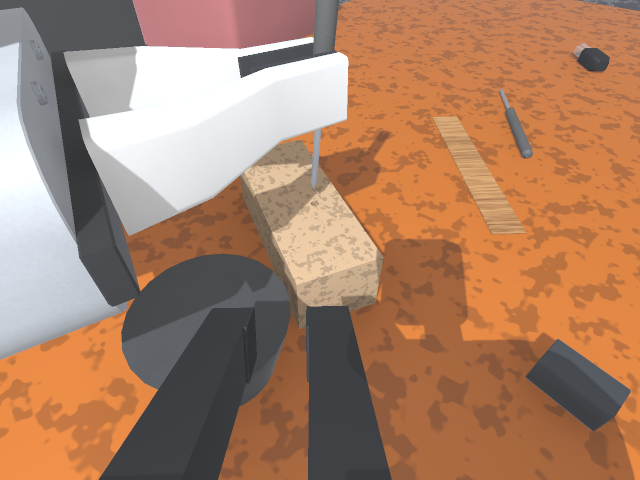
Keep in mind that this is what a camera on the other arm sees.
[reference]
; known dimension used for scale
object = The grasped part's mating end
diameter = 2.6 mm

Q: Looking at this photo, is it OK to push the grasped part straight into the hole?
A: Not yet. Swing the grasped part's back end 4° left and 6° to the far side, pivoting on its tip. Move the grasped part 0.7 mm right. Then slide it straight in.
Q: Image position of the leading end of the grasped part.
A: (313, 188)
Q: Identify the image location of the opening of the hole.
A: (315, 203)
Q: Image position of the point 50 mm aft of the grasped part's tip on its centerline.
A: (321, 85)
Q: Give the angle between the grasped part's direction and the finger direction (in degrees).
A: 91°
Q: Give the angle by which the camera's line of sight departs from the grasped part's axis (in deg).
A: 46°
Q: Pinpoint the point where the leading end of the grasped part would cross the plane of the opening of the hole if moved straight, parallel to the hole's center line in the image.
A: (313, 203)
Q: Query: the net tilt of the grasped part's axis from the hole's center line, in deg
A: 7°
